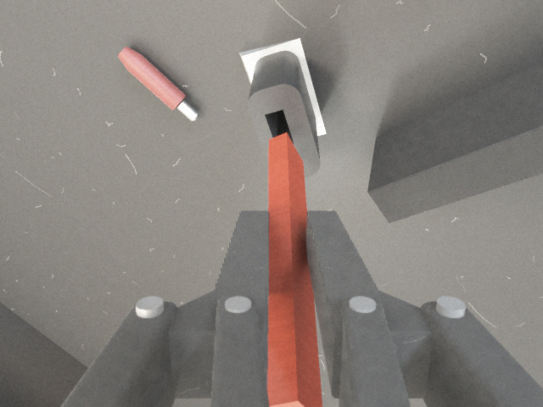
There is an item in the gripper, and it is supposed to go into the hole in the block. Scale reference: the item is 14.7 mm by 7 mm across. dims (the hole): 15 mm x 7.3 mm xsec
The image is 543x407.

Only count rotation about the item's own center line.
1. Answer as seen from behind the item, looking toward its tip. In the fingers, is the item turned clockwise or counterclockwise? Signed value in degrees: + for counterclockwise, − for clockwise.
+26
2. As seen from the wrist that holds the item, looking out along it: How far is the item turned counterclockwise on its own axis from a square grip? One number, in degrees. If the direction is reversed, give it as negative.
+26
